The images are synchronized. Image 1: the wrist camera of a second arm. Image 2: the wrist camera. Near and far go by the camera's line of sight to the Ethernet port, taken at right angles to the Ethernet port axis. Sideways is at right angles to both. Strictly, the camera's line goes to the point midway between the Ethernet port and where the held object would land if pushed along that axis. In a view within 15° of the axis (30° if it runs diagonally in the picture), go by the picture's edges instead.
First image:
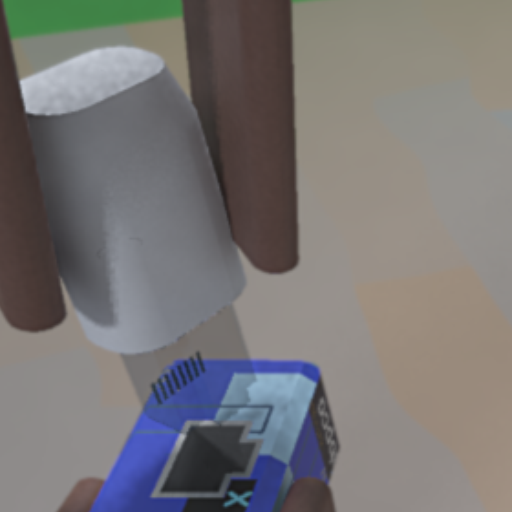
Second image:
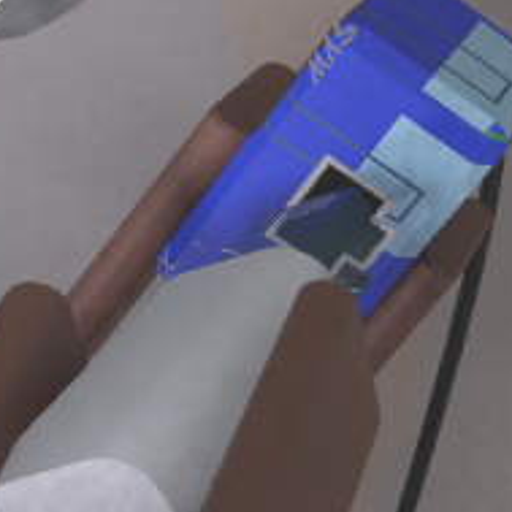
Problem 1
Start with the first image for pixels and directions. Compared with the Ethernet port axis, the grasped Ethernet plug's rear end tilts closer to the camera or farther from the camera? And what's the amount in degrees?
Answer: 0 degrees
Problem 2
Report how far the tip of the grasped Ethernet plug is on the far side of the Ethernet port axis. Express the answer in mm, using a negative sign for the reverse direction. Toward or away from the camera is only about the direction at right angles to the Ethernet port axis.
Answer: 3.5
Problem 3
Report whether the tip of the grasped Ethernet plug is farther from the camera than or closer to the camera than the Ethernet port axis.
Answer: farther
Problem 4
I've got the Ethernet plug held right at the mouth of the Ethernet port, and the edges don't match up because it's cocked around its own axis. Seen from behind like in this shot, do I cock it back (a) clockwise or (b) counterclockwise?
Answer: b
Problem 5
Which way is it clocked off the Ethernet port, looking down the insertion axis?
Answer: Clockwise
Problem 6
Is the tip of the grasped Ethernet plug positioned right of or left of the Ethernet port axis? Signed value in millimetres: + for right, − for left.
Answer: 2.2
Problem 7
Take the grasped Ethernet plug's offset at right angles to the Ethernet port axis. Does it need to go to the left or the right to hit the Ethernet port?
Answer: left
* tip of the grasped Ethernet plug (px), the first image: [203, 399]
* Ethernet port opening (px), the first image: [204, 458]
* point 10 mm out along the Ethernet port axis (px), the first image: [182, 401]
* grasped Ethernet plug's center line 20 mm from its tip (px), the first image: [157, 274]
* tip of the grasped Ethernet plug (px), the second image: [325, 225]
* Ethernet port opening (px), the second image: [329, 217]
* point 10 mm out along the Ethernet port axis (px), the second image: [287, 267]
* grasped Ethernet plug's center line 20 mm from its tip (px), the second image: [231, 336]
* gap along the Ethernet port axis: 6.5 mm
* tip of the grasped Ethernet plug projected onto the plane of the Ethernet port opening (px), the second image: [351, 194]
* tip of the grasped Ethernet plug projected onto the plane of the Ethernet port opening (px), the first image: [216, 435]
